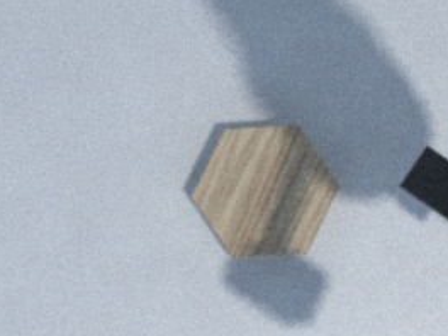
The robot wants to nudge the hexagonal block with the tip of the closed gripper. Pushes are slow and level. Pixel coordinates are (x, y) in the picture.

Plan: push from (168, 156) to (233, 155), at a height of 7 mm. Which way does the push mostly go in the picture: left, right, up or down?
right

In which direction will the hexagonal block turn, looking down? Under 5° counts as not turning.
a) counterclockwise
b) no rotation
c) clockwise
c
